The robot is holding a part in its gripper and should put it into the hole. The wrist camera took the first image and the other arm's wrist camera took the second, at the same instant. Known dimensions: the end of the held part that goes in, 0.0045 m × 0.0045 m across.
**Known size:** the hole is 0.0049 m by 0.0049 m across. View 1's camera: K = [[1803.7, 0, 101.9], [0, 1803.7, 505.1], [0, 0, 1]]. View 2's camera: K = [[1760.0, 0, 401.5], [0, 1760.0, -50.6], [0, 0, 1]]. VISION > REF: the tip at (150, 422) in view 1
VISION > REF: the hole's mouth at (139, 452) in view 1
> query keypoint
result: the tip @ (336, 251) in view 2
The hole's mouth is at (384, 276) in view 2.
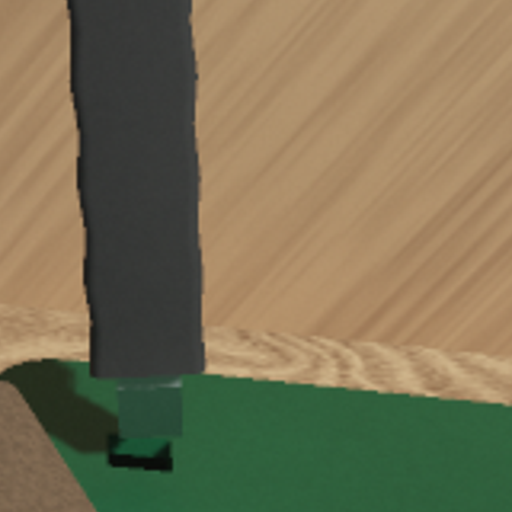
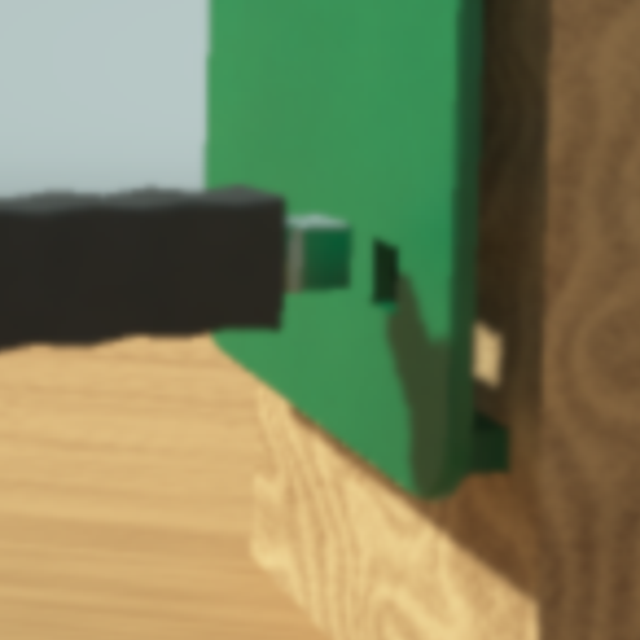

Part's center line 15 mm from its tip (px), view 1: (141, 232)
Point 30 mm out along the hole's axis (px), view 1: (196, 60)
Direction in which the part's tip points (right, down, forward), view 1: [0.06, 0.84, 0.54]
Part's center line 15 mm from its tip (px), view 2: (142, 263)
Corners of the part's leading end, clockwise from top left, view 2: (321, 215), (353, 224), (351, 288), (319, 277)
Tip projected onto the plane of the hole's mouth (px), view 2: (383, 249)
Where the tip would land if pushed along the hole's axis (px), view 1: (144, 465)
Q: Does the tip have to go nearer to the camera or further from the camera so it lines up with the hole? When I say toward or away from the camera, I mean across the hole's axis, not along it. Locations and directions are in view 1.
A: Further
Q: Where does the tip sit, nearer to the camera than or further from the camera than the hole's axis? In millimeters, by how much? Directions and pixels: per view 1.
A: 1.8 mm nearer
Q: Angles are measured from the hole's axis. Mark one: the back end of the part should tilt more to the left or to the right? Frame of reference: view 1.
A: right
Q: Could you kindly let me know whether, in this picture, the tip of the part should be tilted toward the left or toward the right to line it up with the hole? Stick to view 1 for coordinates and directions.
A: The tip should be tilted toward the left.
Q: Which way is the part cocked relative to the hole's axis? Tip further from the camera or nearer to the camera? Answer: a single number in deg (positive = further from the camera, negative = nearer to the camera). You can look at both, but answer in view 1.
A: 2
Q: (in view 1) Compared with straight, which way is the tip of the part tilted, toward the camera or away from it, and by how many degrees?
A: Away from the camera, 2°
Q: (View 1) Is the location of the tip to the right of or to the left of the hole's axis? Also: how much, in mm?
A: 0.5 mm right
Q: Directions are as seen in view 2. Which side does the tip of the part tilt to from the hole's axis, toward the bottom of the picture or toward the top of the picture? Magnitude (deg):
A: 1° up
